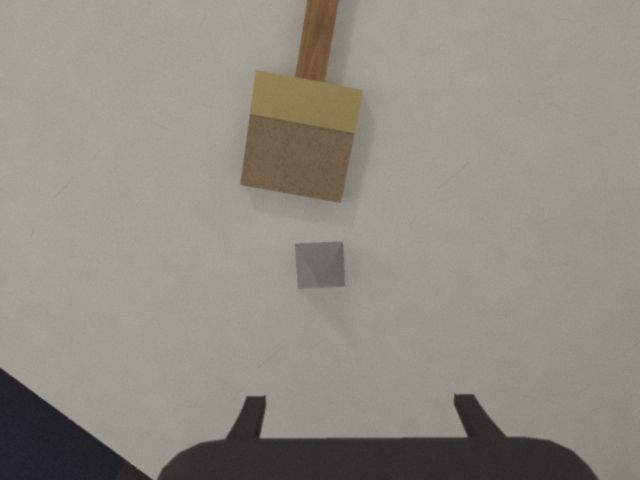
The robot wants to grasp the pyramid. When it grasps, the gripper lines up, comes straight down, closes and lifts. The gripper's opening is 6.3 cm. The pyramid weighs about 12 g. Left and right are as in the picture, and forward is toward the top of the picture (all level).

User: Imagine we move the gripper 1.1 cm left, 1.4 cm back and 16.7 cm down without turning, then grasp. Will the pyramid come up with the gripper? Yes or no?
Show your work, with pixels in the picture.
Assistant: Open fingertips: (278, 274) and (373, 273)
Their height above the table: 1.4 cm
Way in: clear.
The fingers overlap it by 2.1 cm from their tips.
Width at the pads: 1.9 cm
Once gripped, the pads press on it about 25° from head-on.
Weight: about 12 g
Center of mass: (319, 269), 0.2 cm horizontally from the middle of where it's gripped
The pads can hold that.
Answer: Yes

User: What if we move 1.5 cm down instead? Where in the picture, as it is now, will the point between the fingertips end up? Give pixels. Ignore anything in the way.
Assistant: (357, 375)

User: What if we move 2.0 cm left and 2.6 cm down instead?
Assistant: (303, 360)

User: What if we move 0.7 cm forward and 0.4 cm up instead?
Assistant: (362, 389)

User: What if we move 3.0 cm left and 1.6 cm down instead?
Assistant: (275, 373)
